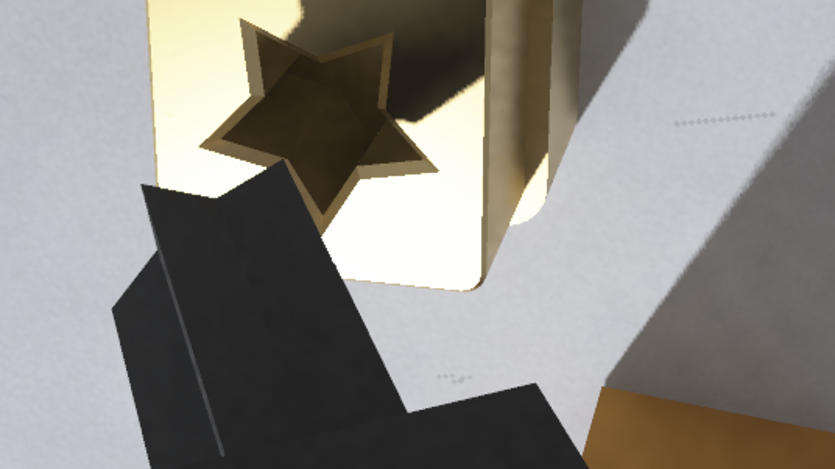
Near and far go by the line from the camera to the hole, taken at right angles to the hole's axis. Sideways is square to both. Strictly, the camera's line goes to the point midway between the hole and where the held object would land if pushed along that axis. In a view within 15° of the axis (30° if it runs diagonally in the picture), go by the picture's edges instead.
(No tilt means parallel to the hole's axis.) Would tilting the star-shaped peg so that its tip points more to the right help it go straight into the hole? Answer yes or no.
yes
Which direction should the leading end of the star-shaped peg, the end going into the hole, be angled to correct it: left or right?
right
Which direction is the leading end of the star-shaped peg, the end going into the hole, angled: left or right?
left
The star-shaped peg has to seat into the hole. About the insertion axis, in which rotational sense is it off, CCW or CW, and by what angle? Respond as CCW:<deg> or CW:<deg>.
CCW:4
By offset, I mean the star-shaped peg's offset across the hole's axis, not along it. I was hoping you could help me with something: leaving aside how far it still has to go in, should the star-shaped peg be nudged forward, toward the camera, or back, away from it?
forward
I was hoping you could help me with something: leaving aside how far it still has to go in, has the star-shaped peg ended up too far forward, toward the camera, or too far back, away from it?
back
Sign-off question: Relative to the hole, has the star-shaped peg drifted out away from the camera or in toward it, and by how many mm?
Out away from the camera, 6 mm
